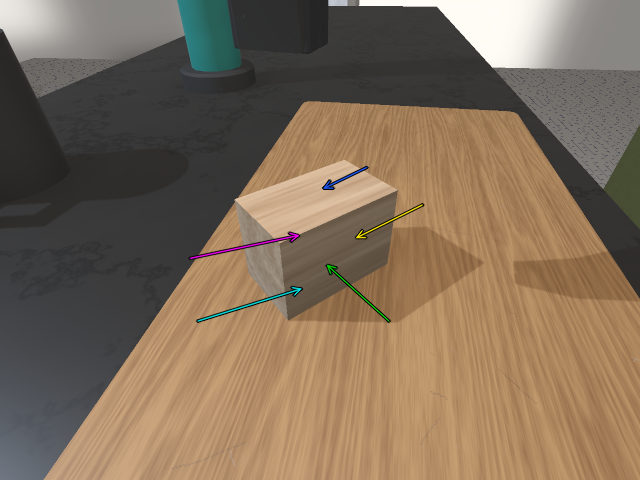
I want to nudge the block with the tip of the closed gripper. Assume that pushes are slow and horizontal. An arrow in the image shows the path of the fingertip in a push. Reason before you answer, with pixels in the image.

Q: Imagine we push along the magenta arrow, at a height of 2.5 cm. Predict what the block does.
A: Center of mass: (318, 234)
Path: (190, 258) to (298, 235)
The line of the push goes through the center of mass.
That leaves almost no lever to turn it.
Answer: It slides along with almost no turn.
